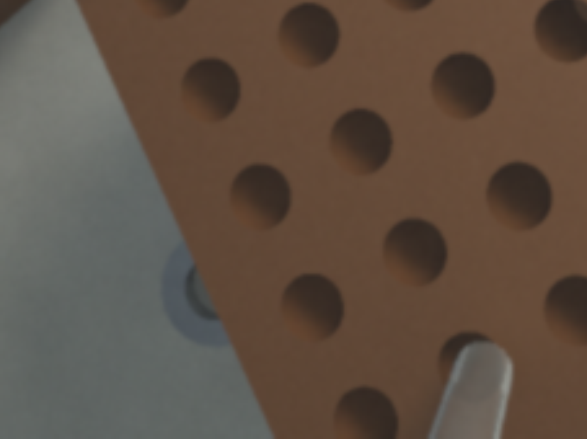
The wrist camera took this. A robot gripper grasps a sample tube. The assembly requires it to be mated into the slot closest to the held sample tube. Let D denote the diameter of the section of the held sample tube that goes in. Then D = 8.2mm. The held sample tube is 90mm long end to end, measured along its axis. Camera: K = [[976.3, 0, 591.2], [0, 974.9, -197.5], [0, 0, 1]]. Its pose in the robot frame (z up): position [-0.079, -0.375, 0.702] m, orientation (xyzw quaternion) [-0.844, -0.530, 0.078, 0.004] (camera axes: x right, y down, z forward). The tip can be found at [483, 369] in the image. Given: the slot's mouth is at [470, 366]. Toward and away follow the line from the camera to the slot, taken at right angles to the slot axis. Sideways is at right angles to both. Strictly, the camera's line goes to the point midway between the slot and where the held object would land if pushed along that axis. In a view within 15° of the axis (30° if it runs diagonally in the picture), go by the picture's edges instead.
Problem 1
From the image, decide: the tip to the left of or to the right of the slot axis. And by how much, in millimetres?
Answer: right, 1.8 mm
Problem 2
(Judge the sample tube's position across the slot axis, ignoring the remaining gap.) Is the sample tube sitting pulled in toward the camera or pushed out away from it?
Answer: Pulled in toward the camera, 1.3 mm.
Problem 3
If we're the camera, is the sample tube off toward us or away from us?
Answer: toward us
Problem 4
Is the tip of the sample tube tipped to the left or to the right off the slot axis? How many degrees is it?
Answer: left, 5 degrees
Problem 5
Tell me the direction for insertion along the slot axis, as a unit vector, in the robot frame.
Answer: [0.00, 0.00, -1.00]
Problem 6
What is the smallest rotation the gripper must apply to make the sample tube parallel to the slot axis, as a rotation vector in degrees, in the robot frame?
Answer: [7, -1, 0]
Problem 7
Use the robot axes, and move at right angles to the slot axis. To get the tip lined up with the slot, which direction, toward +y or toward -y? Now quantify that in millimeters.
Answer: -y, 2.1 mm
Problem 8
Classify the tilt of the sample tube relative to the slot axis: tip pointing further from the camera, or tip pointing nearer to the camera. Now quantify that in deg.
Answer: further, 5 degrees
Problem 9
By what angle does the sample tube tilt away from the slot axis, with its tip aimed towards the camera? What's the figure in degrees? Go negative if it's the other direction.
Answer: -5
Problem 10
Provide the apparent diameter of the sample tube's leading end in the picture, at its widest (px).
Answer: 56 px
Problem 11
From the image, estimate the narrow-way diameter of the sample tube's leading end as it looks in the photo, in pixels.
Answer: 52 px
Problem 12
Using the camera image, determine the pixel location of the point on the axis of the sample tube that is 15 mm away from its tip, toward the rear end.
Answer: [468, 423]
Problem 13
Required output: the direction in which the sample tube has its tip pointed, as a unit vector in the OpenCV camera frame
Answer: [0.02, 0.13, 0.99]
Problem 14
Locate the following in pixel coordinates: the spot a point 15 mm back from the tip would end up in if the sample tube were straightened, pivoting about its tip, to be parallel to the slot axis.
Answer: [455, 427]
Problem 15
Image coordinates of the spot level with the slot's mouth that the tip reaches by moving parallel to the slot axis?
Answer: [486, 365]
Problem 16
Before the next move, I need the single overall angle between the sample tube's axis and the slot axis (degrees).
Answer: 7 degrees
